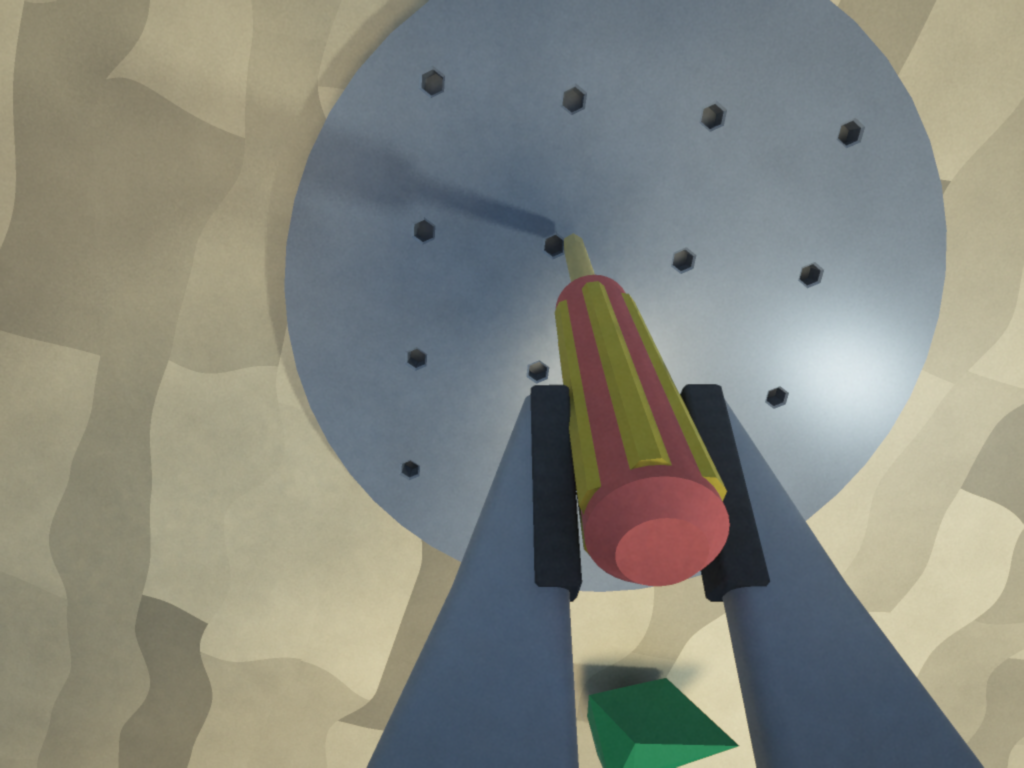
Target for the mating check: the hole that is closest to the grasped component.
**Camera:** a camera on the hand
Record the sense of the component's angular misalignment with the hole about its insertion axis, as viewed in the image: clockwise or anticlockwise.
anticlockwise

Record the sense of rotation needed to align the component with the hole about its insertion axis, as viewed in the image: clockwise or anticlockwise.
clockwise
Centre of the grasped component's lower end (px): [572, 243]
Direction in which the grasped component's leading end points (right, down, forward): [0.02, -0.48, 0.88]
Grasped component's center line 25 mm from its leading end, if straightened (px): [581, 251]
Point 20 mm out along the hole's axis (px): [558, 252]
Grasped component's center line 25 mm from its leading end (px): [579, 267]

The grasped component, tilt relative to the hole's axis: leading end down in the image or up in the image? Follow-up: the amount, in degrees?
9.6 degrees up

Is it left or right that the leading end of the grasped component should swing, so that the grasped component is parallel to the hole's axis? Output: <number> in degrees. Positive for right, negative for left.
-0.8

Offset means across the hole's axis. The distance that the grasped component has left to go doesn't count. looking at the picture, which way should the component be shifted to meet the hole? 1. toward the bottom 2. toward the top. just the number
1

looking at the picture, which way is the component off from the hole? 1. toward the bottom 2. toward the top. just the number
2
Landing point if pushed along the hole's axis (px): [570, 240]

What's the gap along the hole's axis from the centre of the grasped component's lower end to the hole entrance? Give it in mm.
Unclear when looking along the axis: about 3 to 23 mm. A look from the side would help.
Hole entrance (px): [554, 246]
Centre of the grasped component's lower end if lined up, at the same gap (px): [556, 248]
